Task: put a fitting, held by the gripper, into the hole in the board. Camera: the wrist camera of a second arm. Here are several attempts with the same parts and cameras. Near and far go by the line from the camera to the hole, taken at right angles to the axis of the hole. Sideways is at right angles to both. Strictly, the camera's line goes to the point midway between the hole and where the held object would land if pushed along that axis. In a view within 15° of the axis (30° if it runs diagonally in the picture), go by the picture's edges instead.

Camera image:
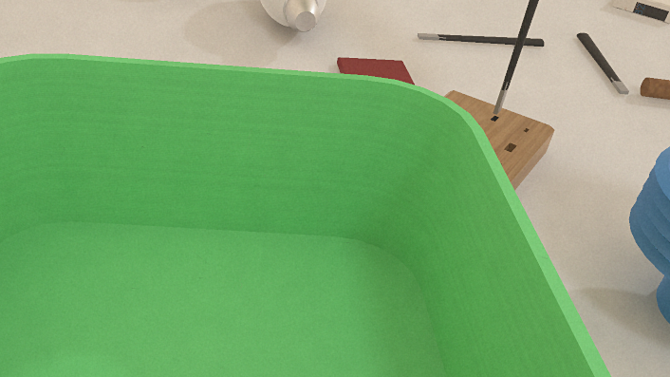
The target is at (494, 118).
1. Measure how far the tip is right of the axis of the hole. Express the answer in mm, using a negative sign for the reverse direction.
0.0
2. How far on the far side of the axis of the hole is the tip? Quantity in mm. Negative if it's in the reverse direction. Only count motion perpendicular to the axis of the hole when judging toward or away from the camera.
0.0
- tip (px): (496, 112)
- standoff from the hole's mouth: 2.3 mm

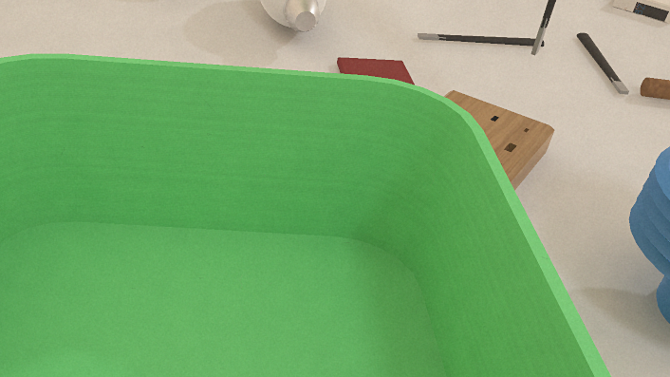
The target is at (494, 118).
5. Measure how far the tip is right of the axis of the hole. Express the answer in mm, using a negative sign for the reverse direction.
+5.2
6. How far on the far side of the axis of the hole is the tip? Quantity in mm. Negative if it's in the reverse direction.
+3.1
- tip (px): (534, 53)
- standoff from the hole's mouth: 23.2 mm

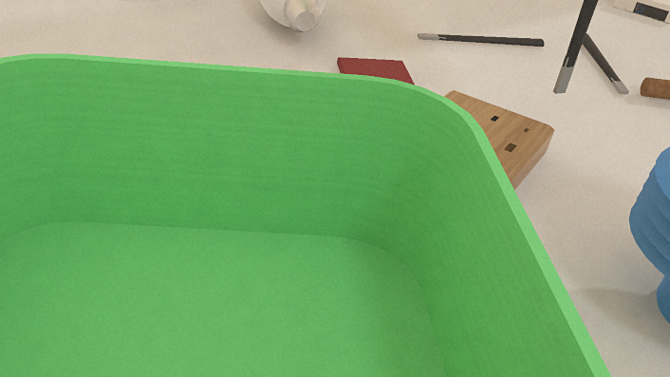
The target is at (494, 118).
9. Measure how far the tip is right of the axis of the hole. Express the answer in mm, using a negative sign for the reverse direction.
+15.9
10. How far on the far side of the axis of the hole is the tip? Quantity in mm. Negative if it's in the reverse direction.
-4.5
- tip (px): (559, 92)
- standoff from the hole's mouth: 16.2 mm

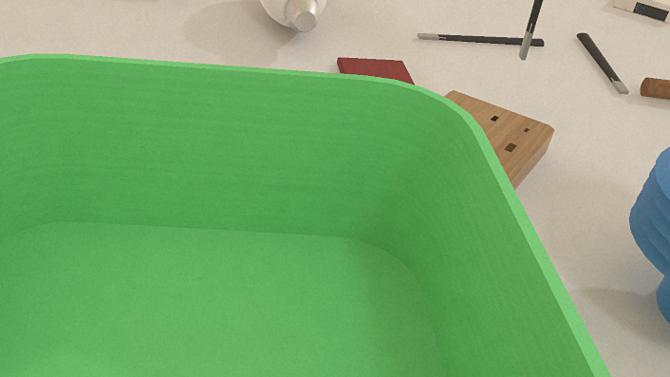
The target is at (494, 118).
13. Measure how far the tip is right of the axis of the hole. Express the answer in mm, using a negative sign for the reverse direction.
+2.0
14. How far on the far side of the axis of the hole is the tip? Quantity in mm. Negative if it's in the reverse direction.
-0.7
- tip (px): (522, 57)
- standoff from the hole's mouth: 22.4 mm

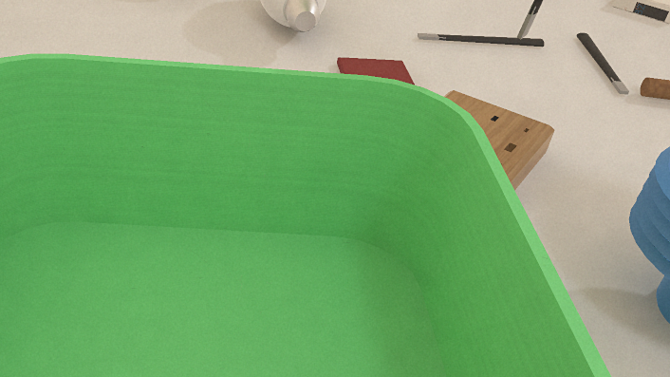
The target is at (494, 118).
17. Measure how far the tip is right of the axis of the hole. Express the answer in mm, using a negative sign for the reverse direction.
-0.1
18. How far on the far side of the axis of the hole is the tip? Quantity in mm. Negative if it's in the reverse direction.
-2.1
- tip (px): (521, 36)
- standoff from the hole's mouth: 29.4 mm

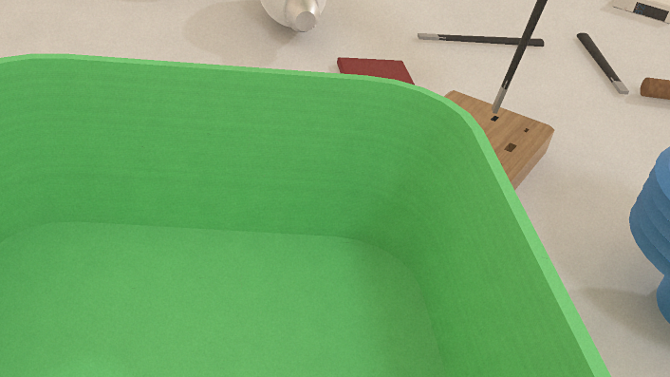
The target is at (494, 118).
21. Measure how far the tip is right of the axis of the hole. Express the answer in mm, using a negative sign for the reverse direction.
-0.9
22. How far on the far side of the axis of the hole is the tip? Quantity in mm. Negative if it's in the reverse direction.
-2.9
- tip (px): (494, 111)
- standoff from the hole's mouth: 3.9 mm

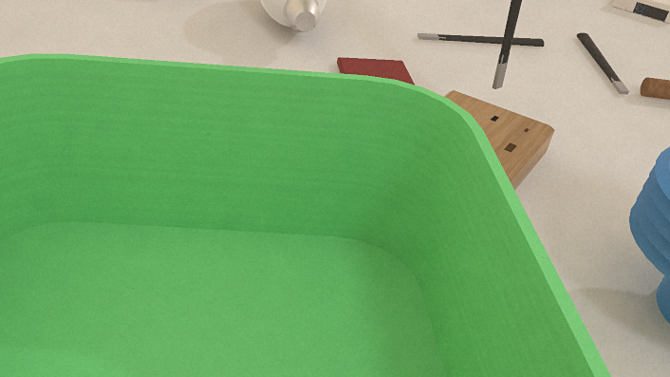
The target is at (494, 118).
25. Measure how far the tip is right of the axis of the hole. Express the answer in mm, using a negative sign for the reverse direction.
-2.4
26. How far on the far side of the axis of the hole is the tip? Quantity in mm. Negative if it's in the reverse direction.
+4.3
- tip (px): (497, 87)
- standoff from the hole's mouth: 8.7 mm

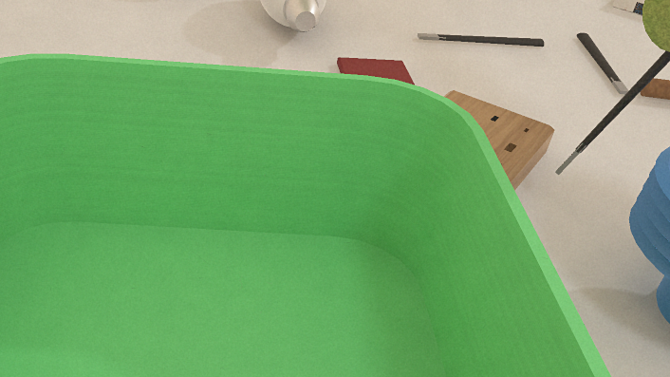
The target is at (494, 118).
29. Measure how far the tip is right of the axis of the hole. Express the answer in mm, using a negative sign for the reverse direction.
+23.4
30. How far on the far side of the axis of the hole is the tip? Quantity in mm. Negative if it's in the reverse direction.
-25.1
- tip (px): (558, 171)
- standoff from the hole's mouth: 1.4 mm
